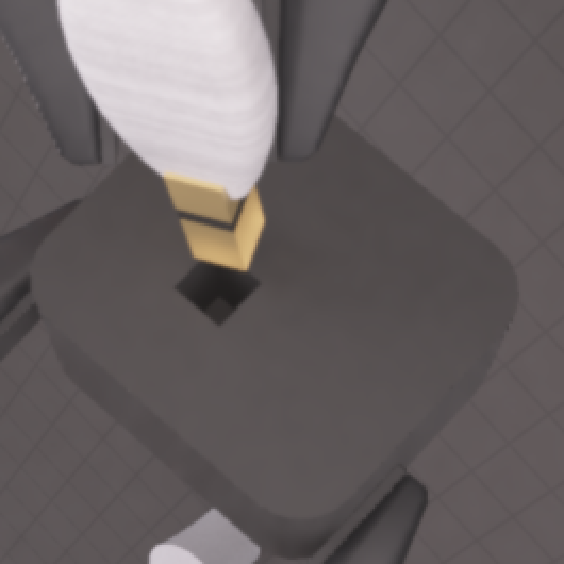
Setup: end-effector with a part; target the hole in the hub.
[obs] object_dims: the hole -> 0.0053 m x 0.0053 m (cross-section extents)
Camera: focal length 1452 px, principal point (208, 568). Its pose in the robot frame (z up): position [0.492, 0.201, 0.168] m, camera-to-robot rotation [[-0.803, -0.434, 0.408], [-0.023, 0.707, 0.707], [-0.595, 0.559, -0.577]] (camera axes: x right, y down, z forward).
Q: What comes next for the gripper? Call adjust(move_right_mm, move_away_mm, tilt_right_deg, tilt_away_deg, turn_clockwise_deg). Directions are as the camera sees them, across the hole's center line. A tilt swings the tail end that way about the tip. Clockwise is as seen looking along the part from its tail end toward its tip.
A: adjust(-1.2, -3.3, 7, -1, 23)
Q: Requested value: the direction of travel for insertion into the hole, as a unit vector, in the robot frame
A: [0.28, 0.84, -0.47]
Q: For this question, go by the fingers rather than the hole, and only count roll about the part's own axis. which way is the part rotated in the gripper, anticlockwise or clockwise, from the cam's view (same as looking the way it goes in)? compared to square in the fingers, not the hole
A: clockwise
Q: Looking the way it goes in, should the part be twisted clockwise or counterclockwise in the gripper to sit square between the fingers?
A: It should be twisted counterclockwise in the gripper.
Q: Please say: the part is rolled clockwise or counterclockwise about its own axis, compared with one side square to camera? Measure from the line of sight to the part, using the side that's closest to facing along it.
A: Clockwise
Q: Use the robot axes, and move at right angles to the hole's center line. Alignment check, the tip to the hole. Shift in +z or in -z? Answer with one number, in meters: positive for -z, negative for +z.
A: -0.0028
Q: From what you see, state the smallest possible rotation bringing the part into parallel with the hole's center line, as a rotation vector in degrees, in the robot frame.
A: [3, -4, -5]
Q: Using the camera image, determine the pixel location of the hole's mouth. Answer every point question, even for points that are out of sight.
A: (217, 285)
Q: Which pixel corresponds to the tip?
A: (229, 240)
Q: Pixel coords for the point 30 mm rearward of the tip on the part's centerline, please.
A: (165, 39)
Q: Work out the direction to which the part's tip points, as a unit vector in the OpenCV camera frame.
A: [0.15, 0.21, 0.97]
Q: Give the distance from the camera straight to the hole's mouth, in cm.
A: 12.6 cm
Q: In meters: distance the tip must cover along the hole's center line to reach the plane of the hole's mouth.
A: 0.0017 m
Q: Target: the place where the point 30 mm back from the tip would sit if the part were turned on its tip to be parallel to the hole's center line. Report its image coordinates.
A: (221, 42)
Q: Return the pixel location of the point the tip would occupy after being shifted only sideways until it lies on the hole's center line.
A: (217, 277)
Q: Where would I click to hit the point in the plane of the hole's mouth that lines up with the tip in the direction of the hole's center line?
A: (229, 248)
